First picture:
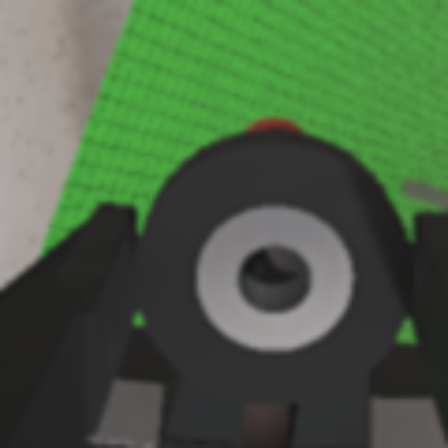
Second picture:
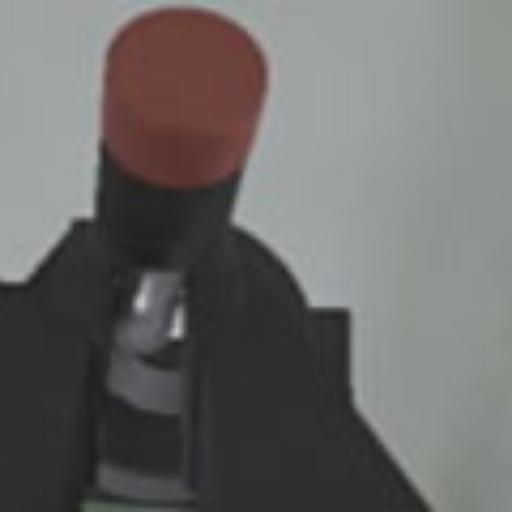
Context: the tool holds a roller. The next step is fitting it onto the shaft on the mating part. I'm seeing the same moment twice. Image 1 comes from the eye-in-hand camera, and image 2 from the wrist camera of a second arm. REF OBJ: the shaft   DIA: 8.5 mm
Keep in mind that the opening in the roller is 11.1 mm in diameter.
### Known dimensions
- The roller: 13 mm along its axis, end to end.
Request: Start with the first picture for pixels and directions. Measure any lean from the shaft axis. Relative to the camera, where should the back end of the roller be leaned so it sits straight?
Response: Away from the camera
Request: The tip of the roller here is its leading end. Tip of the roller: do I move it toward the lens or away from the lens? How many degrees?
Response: Toward the lens, 3°
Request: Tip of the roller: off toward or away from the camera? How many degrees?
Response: Away, 3°
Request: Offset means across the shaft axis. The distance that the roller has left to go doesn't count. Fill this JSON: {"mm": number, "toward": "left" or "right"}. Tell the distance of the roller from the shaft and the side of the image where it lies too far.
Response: {"mm": 3.7, "toward": "left"}
